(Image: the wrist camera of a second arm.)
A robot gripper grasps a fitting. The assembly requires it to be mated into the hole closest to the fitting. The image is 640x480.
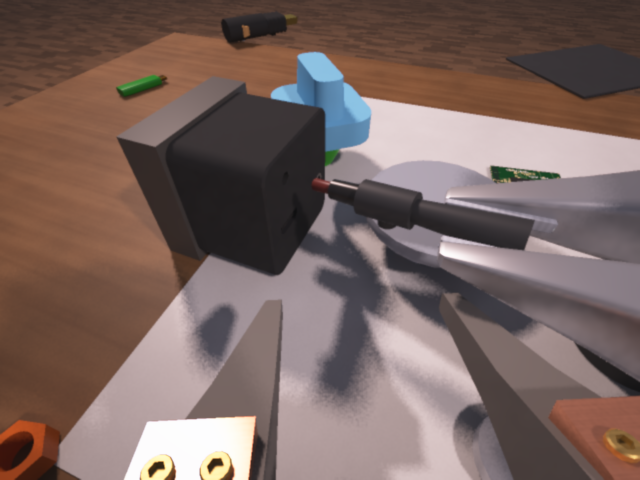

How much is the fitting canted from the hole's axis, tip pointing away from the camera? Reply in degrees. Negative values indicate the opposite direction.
13.4
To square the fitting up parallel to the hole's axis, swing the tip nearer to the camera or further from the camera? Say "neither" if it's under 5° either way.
Nearer
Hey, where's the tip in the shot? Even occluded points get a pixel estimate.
(314, 184)
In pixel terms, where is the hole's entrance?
(285, 178)
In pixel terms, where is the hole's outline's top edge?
(287, 171)
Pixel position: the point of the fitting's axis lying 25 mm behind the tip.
(375, 200)
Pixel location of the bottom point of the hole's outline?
(283, 185)
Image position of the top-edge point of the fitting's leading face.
(316, 178)
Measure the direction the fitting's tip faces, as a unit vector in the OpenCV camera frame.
[-0.82, -0.30, 0.48]
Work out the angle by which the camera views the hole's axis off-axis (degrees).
66.3
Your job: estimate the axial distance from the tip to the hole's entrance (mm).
11.9
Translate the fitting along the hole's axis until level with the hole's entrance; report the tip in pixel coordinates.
(286, 176)
